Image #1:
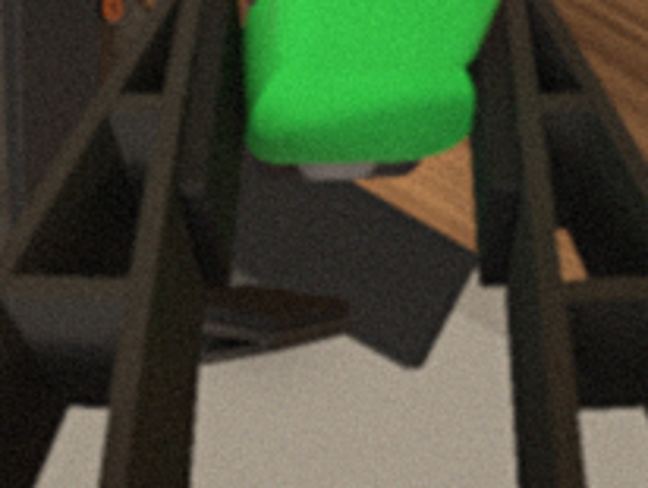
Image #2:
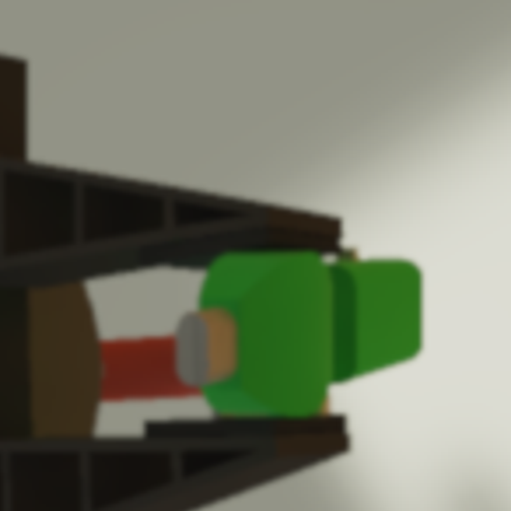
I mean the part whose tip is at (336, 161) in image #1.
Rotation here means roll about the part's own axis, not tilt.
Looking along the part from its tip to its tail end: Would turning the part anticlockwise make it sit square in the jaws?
Yes
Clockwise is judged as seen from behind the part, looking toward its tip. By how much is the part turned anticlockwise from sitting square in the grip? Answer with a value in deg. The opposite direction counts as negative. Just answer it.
+5
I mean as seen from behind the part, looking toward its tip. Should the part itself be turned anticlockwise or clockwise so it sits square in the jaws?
Clockwise
